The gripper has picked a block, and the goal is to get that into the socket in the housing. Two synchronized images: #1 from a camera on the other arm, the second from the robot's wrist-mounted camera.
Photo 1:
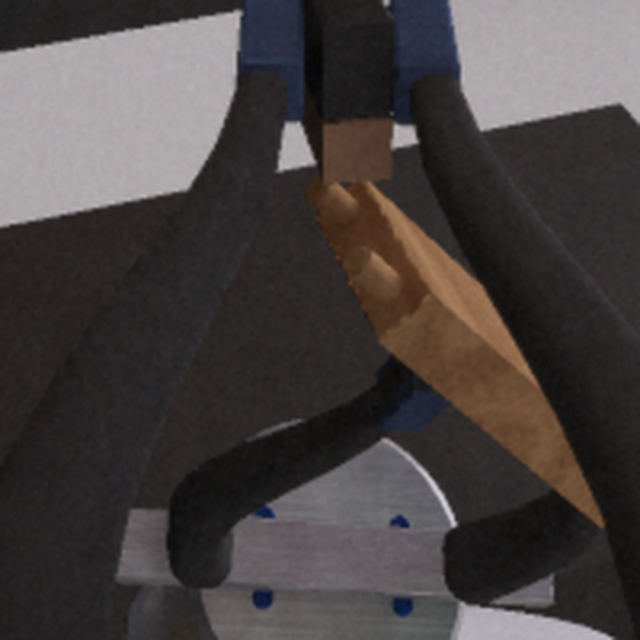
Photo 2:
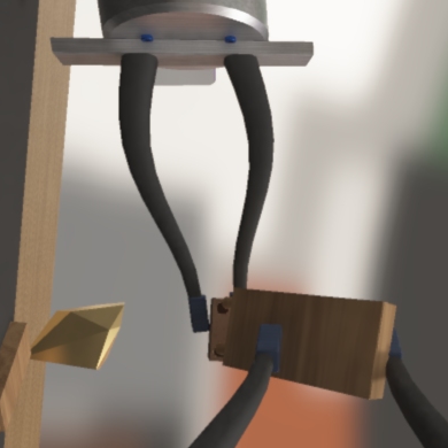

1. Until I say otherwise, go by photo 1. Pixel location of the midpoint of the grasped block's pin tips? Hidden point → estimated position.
[333, 221]

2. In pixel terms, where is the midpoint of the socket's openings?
[335, 130]

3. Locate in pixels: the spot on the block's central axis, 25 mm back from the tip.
[434, 310]

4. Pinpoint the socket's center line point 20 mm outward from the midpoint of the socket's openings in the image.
[334, 247]

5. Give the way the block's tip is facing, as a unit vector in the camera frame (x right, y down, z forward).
[-0.62, -0.62, -0.48]

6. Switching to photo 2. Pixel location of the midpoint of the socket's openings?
[221, 330]

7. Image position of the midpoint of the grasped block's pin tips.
[221, 325]

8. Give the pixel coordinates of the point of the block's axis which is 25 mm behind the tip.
[265, 332]

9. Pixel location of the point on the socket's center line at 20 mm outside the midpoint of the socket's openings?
[224, 332]

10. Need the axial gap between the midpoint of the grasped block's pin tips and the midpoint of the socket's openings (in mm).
13.5

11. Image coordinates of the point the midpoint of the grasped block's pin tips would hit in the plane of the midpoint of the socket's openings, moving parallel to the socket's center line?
[220, 324]

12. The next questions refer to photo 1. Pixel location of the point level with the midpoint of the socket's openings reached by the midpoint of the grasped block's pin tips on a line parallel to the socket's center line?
[334, 139]

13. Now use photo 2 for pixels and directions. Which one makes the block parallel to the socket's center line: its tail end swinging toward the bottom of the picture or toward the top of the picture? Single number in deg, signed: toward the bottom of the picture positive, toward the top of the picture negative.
-5

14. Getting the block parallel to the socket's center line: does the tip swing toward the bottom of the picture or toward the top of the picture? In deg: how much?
5 degrees down

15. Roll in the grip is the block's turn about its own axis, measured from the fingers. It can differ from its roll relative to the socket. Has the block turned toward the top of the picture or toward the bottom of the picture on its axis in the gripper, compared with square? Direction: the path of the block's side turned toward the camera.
Up

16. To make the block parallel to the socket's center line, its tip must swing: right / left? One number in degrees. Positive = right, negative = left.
40

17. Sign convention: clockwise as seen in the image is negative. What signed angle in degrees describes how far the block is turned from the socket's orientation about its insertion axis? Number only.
-5

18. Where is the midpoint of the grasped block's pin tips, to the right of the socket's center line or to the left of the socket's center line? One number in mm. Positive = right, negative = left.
-0.5

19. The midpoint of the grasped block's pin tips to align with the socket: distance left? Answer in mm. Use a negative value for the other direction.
-0.5

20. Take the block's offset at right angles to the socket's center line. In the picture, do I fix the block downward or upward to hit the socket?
Fix it downward in the picture.

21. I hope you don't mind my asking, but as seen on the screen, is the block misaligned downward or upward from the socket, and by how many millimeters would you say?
Upward, 2.7 mm
